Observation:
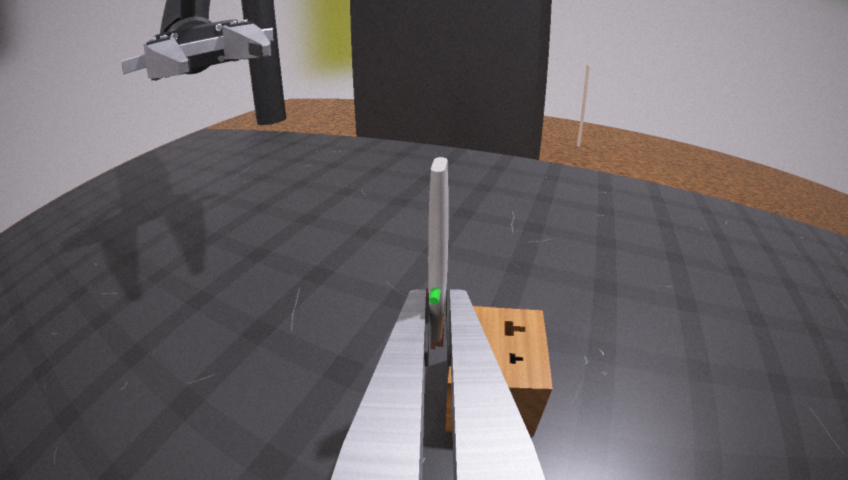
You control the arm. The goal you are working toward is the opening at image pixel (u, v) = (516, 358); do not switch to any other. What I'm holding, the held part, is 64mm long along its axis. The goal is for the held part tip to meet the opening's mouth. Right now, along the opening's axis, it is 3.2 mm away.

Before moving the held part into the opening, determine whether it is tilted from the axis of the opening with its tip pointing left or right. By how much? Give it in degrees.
1° left
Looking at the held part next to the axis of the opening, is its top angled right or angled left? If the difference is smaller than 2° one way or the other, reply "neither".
neither
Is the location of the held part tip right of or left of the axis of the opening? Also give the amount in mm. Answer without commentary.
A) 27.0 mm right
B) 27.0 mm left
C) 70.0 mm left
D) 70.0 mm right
B
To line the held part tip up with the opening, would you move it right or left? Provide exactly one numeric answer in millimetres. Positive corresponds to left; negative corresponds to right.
-27.0
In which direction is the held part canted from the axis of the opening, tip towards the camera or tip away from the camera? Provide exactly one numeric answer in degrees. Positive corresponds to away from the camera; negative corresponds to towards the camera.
3
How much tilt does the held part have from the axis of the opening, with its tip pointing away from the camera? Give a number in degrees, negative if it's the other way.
3
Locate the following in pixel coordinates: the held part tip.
(437, 345)
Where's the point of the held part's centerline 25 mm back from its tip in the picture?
(438, 290)
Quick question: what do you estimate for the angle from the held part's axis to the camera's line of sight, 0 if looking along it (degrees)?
39
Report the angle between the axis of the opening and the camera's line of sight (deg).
42
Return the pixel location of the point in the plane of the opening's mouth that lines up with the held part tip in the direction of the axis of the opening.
(437, 351)
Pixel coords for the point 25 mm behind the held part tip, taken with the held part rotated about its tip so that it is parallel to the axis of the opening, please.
(437, 287)
